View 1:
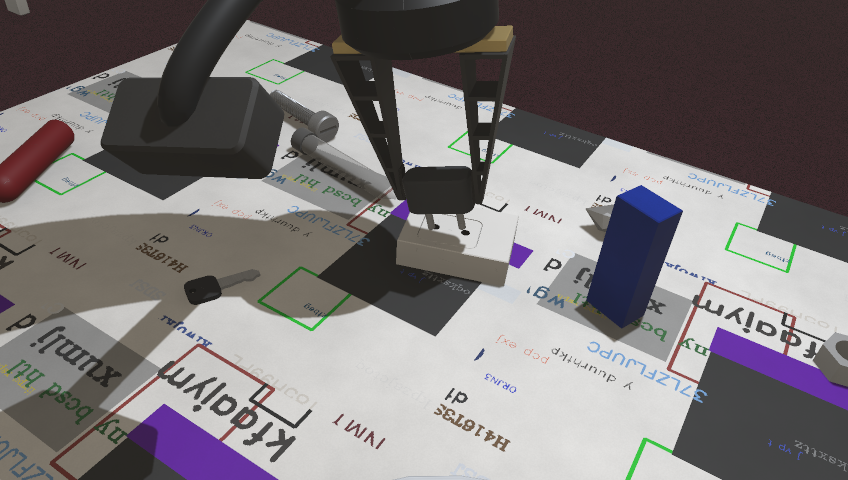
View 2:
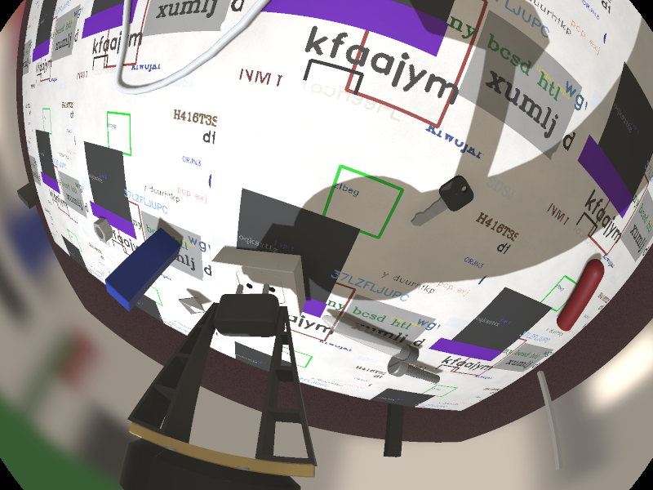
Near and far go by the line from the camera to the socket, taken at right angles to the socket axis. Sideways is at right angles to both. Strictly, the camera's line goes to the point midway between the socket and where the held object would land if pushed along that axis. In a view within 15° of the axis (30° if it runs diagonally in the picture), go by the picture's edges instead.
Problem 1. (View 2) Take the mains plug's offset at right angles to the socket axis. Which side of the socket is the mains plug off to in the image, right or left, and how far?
Left, 5.2 mm
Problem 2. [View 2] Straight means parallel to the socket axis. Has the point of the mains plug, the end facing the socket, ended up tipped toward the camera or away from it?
Away from it
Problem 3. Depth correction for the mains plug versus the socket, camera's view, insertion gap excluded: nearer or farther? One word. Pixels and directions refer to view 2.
farther
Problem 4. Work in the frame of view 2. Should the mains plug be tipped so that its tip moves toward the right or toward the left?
Its tip should move toward the right.
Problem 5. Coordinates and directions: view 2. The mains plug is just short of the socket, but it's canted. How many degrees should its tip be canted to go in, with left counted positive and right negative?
-12°
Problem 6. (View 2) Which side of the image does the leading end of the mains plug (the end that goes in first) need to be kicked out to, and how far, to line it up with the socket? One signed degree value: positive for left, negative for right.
-12°
